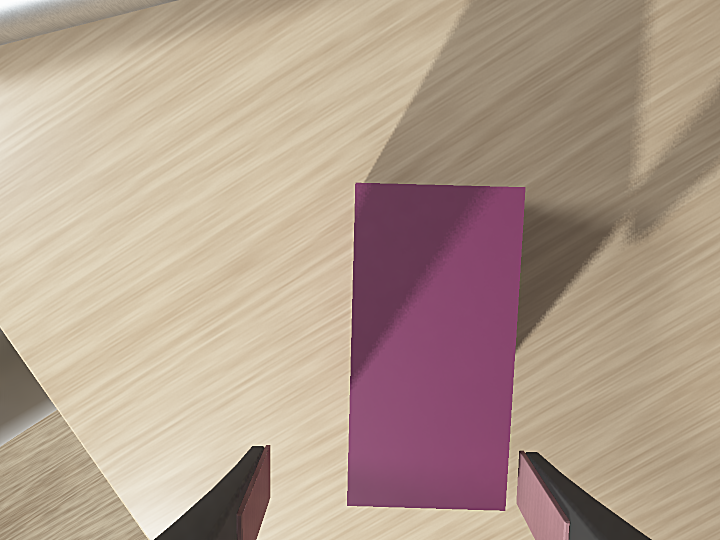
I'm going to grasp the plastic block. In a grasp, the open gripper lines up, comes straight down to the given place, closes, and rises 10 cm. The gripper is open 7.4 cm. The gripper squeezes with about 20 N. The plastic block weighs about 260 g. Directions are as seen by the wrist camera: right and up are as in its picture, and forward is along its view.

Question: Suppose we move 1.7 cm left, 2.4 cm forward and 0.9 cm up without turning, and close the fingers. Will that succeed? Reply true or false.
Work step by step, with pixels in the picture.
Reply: Open fingertips: [232, 418] and [447, 422]
Their height above the table: 3.8 cm
Way in: a finger hits the plastic block at [464, 493].
Answer: false

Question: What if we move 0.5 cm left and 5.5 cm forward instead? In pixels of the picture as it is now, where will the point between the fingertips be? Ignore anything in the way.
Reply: [372, 421]

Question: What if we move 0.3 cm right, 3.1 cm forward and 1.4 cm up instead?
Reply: [396, 402]
